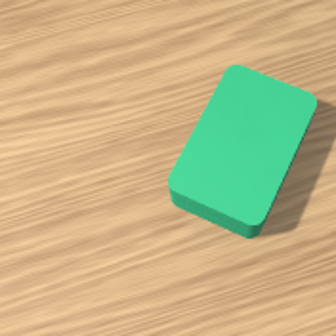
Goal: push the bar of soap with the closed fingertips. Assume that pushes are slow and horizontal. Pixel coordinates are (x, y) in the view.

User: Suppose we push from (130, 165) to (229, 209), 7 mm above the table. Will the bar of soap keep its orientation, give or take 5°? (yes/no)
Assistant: no
